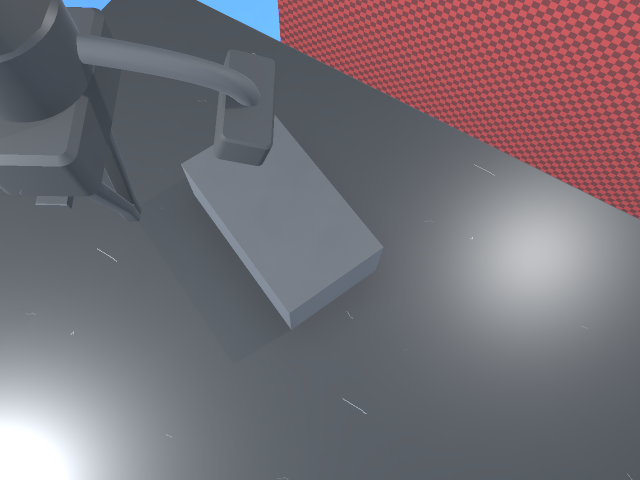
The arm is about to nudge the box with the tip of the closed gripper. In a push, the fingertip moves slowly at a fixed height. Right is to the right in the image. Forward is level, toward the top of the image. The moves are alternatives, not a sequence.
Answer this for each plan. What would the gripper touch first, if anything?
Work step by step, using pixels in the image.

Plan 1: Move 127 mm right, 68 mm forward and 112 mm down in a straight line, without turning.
Path of the gripper's tip: [134, 213] to [299, 199]
Height above the table: 120 mm to 9 mm
After 91 mm, a finger hits the box at [221, 205].
Answer: The box

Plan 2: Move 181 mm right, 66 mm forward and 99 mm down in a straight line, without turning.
Path of the gripper's tip: [134, 213] to [352, 195]
Height above the table: 120 mm to 21 mm
After 123 mm, a finger hits the box at [276, 202].
Answer: The box

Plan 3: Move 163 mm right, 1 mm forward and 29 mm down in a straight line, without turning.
Path of the gripper's tip: [134, 213] to [339, 228]
Height above the table: 120 mm to 92 mm
Nothing is in the way.
Answer: Nothing

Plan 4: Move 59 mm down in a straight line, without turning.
Path of the gripper's tip: [134, 213] to [153, 241]
Height above the table: 120 mm to 61 mm
Nothing is in the way.
Answer: Nothing

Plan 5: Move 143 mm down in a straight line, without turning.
Path of the gripper's tip: [134, 213] to [174, 271]
Height above the table: 120 mm to -23 mm
After 121 mm, a finger hits the table at [175, 264].
Answer: The table
